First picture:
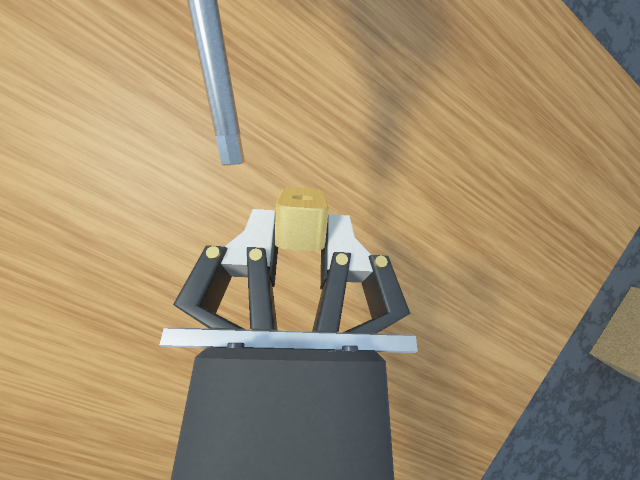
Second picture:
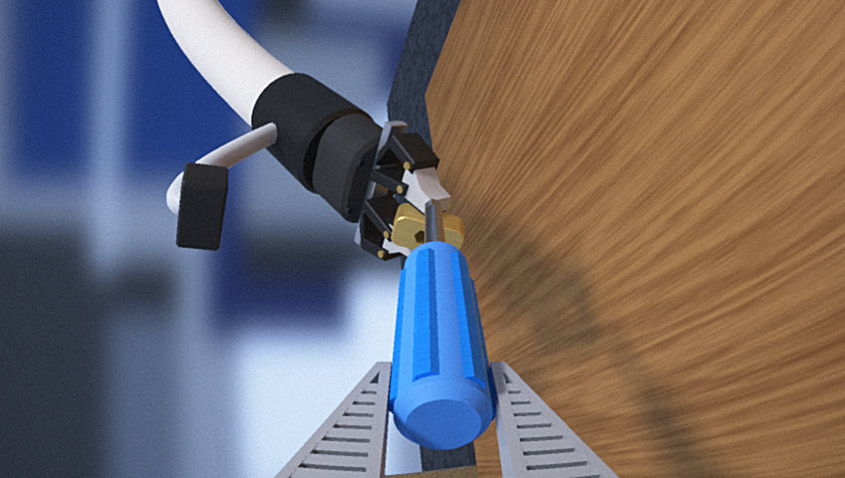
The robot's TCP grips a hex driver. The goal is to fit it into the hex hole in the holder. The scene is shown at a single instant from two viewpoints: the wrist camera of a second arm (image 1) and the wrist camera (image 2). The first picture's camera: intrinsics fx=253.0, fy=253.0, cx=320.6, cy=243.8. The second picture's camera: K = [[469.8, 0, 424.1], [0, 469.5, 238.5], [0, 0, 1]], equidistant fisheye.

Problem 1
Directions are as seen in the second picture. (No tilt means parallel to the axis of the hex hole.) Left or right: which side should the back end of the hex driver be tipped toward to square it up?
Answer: Left

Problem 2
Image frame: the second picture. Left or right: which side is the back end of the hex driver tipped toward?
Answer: Right

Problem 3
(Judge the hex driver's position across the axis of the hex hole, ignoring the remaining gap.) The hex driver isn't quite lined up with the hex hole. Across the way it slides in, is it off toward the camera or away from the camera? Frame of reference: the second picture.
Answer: toward

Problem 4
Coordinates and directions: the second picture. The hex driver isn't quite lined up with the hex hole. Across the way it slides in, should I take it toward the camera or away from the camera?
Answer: away

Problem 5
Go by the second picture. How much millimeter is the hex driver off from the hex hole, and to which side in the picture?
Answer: 4.5 mm to the right

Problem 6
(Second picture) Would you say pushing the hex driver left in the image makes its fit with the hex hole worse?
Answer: No

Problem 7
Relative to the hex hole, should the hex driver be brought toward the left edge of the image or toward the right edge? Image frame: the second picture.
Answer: It should be brought toward the left edge.

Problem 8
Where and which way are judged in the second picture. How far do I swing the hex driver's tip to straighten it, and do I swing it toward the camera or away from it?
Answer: 8°, toward the camera

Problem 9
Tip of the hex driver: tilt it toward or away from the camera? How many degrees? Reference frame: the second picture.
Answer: Toward, 8°
